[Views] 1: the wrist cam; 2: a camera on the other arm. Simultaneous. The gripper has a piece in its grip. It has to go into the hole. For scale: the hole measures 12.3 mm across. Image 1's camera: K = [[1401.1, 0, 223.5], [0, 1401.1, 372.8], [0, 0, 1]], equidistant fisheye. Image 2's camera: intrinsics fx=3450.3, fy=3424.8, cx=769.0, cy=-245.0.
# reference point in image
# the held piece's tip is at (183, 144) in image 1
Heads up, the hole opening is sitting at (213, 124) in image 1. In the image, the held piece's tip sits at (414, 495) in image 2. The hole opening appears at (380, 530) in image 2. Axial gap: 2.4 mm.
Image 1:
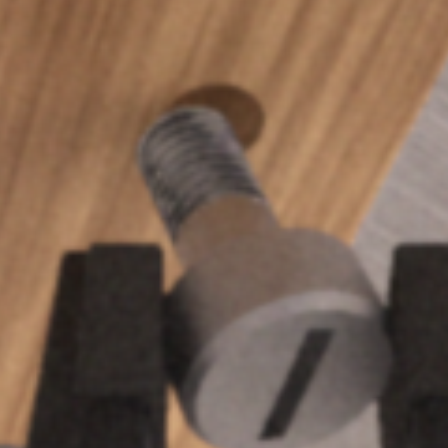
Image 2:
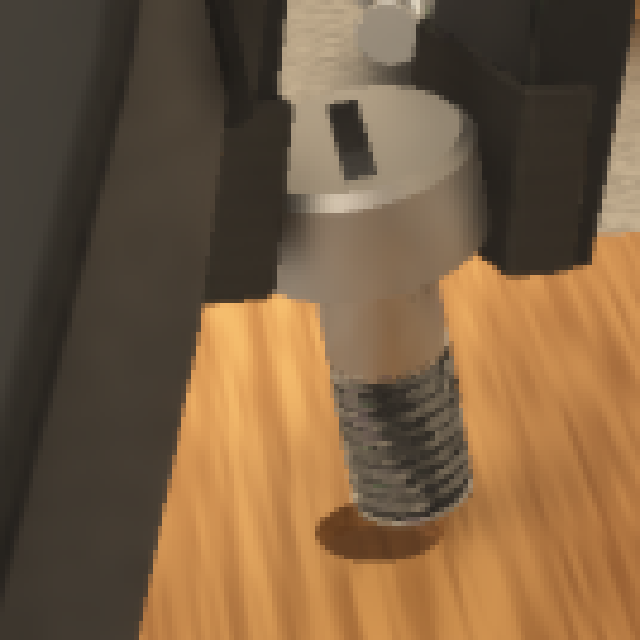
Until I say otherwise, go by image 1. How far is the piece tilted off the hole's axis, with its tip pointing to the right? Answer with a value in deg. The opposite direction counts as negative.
-10
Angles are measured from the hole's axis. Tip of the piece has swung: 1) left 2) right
1
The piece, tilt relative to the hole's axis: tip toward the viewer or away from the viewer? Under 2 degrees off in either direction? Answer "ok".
ok
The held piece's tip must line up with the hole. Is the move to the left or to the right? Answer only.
Right
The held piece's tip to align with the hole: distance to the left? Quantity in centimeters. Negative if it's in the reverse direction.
-0.39
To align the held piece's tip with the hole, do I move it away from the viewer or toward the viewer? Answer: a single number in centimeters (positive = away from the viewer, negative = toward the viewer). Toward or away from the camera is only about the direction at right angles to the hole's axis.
-0.01
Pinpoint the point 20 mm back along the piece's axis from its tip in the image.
(235, 255)
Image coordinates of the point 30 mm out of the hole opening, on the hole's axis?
(251, 308)
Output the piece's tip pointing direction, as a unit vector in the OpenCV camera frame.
[-0.30, -0.71, 0.64]
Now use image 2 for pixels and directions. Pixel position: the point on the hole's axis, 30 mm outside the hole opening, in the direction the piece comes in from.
(376, 244)
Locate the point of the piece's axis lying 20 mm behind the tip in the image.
(382, 319)
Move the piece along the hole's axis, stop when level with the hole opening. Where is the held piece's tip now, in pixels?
(414, 517)
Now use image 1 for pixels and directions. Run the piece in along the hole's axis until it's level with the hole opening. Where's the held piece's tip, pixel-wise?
(181, 131)
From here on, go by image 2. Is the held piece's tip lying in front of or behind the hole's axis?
Behind
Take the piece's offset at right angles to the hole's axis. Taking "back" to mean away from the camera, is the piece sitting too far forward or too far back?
too far back
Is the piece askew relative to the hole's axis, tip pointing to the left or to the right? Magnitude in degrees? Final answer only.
8 degrees right
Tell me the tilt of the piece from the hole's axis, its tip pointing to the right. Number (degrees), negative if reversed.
8
